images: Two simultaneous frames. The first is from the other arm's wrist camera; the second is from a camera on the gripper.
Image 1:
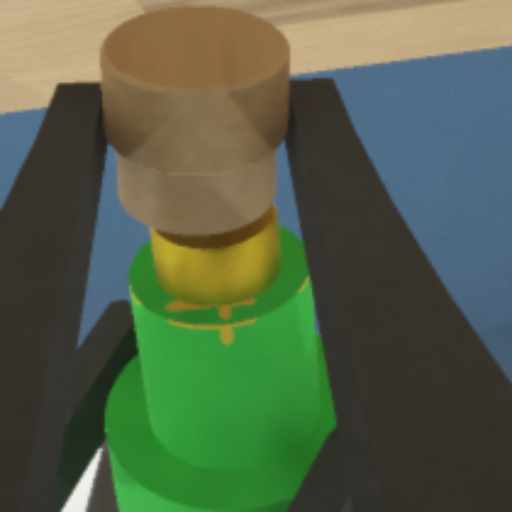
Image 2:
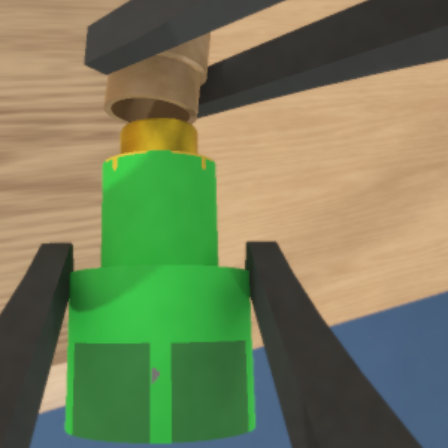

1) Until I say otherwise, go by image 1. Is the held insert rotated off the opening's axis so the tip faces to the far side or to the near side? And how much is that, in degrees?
far side, 4 degrees
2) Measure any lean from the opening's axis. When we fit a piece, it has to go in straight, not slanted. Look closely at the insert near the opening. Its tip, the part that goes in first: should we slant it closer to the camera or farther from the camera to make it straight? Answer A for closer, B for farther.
A
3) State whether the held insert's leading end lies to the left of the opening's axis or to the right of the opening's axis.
right
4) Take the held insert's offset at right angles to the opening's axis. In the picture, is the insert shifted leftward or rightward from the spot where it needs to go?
It's shifted rightward.
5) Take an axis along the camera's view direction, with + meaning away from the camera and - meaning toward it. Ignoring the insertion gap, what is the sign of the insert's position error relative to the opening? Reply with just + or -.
-
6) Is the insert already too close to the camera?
Yes
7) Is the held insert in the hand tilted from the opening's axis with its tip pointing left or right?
left
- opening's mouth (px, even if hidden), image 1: (197, 185)
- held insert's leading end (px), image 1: (212, 213)
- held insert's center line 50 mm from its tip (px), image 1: (241, 467)
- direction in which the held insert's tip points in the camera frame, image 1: [-0.10, -0.93, -0.35]
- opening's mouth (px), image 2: (150, 113)
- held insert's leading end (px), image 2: (159, 130)
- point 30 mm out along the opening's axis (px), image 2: (136, 229)
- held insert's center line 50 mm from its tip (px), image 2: (160, 334)
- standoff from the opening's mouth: 4.0 mm
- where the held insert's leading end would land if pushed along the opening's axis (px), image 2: (160, 115)
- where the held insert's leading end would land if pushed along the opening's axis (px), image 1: (212, 191)
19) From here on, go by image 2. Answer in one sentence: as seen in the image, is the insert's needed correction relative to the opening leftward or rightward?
Its needed correction is leftward.
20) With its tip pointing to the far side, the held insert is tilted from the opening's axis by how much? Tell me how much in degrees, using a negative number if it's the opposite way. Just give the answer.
-1
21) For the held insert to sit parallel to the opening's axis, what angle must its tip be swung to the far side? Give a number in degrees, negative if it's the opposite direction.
+1
